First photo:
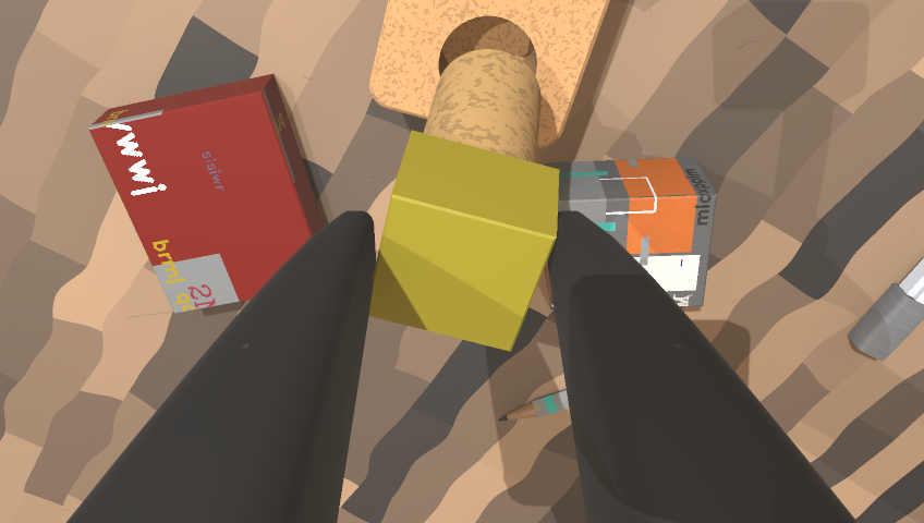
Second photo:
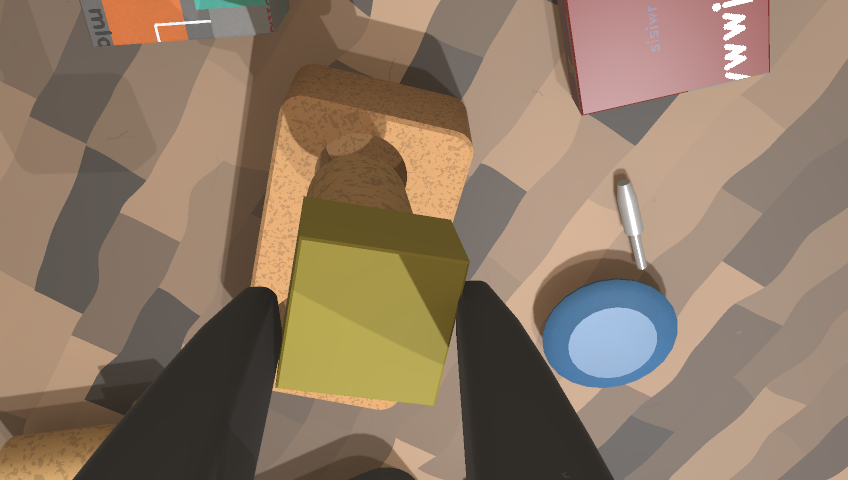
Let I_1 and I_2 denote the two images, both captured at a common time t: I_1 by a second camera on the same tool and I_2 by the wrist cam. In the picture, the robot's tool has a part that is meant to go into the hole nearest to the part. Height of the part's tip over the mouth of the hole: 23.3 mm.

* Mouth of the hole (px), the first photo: [487, 65]
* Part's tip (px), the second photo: [356, 202]
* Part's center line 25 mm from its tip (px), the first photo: [480, 143]
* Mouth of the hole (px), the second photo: [361, 176]
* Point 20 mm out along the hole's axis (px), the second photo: [356, 204]
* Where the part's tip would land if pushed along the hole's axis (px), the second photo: [361, 169]
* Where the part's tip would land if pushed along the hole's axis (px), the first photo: [486, 73]
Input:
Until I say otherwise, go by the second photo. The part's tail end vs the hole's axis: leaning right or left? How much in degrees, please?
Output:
Right, 5 deg
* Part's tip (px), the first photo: [488, 98]
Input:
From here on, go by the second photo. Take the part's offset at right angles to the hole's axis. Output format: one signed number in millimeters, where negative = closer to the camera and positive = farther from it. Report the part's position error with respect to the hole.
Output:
-2
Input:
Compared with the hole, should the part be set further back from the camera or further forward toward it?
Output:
Further back
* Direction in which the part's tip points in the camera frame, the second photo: [-0.12, -0.36, 0.93]
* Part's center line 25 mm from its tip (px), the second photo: [360, 231]
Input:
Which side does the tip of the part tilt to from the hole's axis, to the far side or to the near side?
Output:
Far side
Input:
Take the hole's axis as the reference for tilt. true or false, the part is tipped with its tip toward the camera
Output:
false
